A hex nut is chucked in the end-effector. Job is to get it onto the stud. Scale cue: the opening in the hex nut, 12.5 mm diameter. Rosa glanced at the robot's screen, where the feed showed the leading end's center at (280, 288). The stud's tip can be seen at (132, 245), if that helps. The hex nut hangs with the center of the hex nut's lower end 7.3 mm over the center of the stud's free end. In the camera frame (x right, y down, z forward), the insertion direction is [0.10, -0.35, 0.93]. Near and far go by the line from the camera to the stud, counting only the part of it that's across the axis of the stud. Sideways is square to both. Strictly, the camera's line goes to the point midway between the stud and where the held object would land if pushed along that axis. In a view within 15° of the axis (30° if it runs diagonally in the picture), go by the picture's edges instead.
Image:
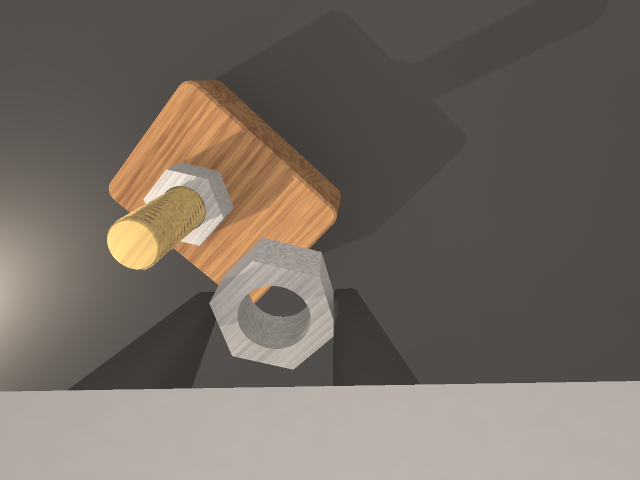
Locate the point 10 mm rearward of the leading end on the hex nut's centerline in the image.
(274, 317)
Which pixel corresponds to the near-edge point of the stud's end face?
(146, 226)
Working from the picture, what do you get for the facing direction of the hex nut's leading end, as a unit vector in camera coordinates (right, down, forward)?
[0.03, -0.39, 0.92]
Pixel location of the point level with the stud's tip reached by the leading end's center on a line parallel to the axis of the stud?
(287, 272)
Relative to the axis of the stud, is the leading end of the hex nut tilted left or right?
left
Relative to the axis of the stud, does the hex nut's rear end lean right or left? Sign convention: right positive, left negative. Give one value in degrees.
+5
